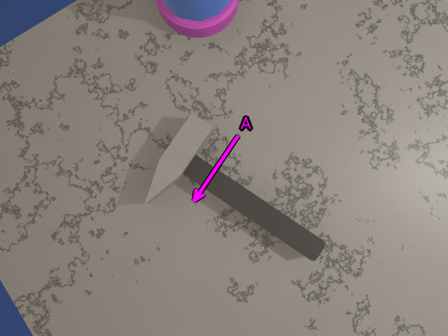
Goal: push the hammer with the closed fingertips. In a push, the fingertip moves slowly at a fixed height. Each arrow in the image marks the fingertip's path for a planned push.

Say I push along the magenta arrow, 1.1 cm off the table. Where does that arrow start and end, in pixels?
From [237, 136] to [194, 199]

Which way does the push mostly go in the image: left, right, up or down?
down

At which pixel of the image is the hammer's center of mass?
[188, 159]

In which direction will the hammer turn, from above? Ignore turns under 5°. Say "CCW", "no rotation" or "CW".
CW
